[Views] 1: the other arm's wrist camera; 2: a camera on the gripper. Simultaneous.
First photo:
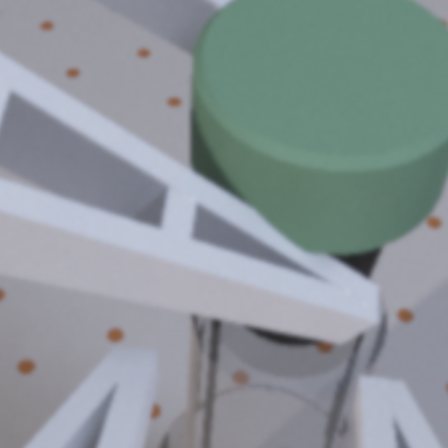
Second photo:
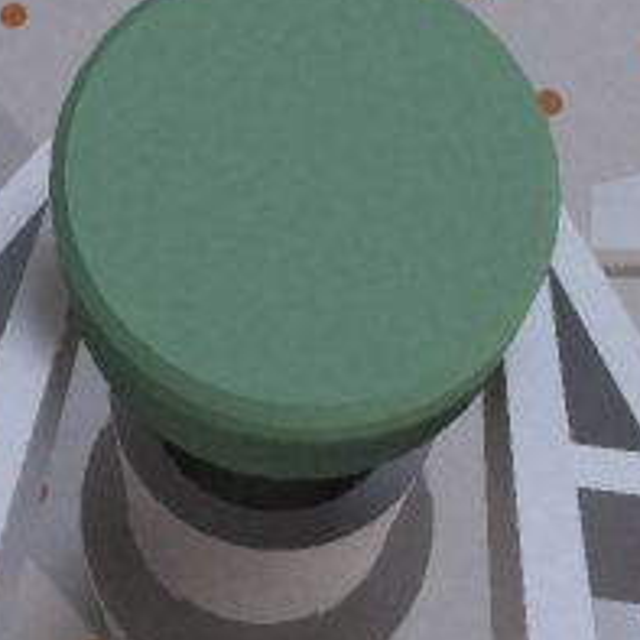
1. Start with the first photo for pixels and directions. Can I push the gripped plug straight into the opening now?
Yes. It's lined up and straight, so push it straight in.
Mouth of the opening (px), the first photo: (289, 312)
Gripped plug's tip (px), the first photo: (292, 292)
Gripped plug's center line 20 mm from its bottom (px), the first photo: (310, 194)
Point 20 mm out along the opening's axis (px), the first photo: (306, 219)
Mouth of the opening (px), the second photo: (274, 378)
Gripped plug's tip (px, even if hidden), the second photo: (277, 362)
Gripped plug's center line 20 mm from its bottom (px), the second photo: (288, 282)
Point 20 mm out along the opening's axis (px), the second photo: (285, 303)
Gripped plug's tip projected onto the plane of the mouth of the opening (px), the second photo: (274, 378)
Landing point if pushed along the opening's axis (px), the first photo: (289, 312)
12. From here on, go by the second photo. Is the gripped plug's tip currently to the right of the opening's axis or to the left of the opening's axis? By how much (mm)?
0 mm
